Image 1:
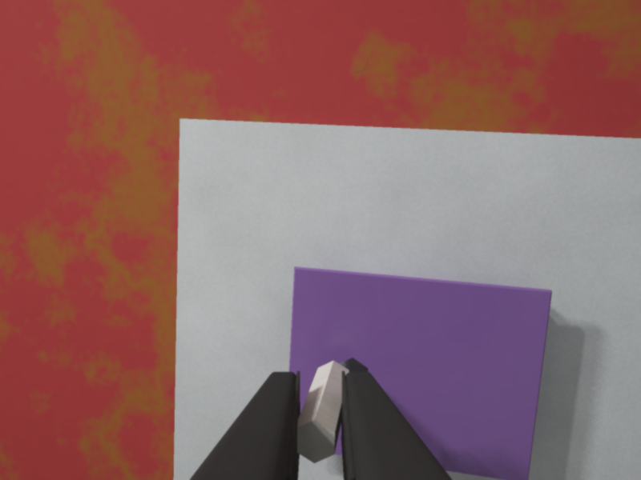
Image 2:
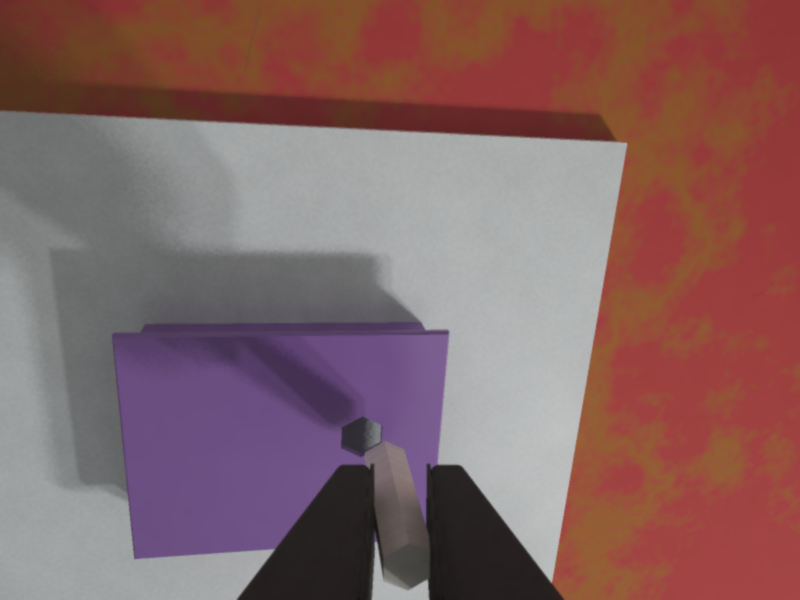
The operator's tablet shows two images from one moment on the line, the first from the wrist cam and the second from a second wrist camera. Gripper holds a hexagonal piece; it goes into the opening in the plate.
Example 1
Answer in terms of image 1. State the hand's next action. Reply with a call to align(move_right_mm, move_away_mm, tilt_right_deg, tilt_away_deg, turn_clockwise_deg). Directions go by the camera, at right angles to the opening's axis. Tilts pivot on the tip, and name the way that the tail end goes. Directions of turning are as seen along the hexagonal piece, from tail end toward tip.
align(4.2, 0.7, -2, -1, 3)
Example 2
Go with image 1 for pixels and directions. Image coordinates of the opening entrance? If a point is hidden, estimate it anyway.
[351, 375]
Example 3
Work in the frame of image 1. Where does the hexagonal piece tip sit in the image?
[333, 377]
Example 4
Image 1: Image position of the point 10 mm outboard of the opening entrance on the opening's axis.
[347, 391]
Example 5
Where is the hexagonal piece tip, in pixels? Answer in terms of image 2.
[384, 460]
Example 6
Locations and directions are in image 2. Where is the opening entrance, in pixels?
[361, 437]
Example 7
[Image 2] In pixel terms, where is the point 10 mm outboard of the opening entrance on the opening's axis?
[367, 464]
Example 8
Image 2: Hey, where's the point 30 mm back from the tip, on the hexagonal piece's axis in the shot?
[408, 566]
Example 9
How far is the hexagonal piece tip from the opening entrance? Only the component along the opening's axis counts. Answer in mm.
7 mm
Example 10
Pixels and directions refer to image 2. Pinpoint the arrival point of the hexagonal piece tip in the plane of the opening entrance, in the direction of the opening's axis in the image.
[380, 443]
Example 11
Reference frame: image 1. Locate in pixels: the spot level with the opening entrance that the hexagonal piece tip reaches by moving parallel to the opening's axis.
[337, 367]
